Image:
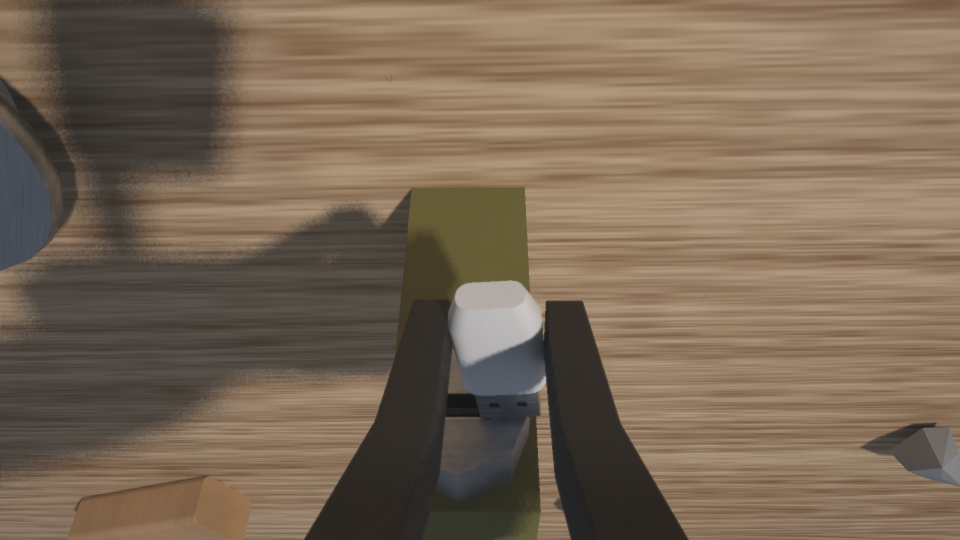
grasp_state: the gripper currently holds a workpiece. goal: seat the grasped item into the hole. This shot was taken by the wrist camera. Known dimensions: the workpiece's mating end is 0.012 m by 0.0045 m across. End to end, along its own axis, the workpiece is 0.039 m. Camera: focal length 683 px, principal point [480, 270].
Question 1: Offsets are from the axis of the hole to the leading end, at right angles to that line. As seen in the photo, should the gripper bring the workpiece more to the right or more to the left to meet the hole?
It should bring it more to the left.
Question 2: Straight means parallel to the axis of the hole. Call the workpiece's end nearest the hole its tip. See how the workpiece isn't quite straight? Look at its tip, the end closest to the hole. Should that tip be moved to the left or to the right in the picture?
Left
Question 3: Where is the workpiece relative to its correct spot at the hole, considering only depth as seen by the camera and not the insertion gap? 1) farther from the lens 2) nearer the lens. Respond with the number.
2
